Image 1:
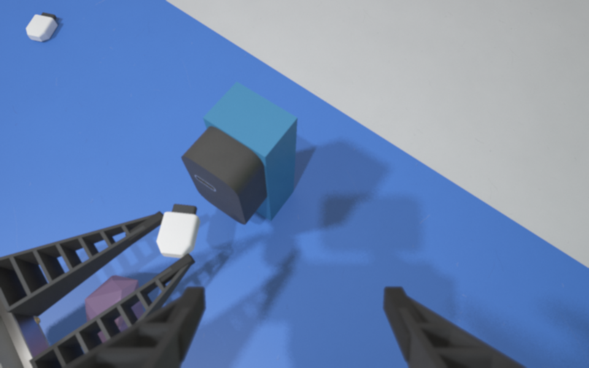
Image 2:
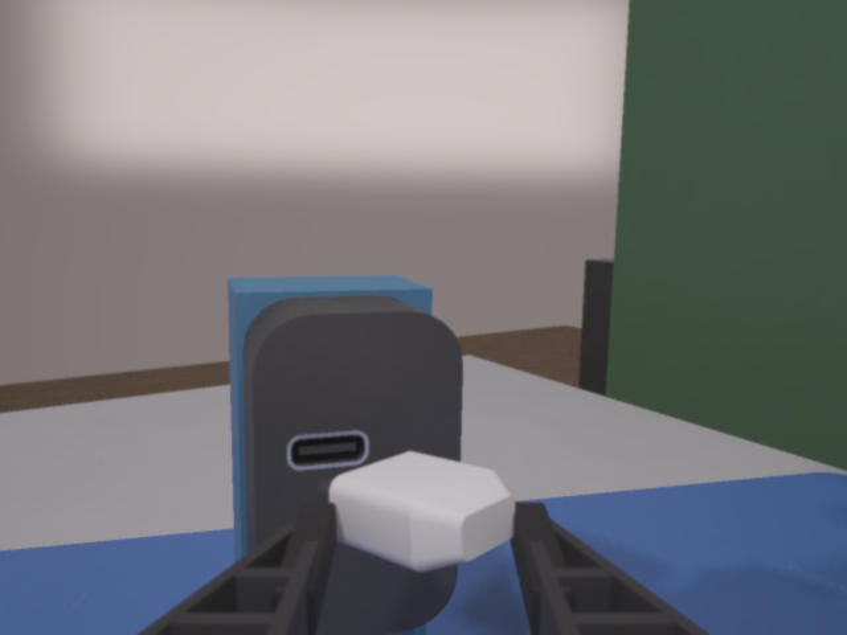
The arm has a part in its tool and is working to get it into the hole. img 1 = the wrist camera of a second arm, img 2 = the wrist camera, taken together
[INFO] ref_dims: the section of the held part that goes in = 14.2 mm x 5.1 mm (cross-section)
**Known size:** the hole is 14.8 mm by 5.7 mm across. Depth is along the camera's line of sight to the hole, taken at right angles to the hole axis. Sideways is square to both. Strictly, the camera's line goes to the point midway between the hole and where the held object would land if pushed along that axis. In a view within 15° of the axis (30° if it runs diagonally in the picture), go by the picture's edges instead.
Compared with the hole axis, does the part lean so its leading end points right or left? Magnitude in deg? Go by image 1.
23.9° left
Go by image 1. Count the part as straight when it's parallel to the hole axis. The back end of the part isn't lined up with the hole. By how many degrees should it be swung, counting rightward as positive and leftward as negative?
-23.9°
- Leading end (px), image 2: [348, 485]
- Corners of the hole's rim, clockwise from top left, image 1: [195, 175], [213, 187], [215, 191], [197, 178]
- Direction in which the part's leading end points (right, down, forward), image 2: [-0.72, -0.03, 0.69]
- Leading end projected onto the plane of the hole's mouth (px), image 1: [205, 183]
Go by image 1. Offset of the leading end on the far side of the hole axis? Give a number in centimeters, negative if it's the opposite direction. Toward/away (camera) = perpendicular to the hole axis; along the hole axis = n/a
0.01
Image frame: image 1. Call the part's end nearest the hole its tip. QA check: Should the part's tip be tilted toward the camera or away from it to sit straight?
The tip should be tilted 17.2° toward the camera.
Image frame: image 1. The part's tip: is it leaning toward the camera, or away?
away
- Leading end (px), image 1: [185, 206]
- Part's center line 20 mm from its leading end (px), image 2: [432, 510]
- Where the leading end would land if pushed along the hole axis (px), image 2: [328, 450]
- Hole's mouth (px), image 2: [328, 450]
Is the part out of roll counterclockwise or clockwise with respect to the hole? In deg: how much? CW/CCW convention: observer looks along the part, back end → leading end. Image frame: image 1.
1.5° counterclockwise
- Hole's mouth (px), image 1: [205, 183]
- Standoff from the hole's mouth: 1.86 cm
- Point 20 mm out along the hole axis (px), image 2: [349, 488]
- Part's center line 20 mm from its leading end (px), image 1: [177, 237]
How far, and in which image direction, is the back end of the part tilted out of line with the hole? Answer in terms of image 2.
27.7° to the right
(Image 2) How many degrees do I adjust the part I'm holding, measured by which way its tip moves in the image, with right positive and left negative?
27.7°
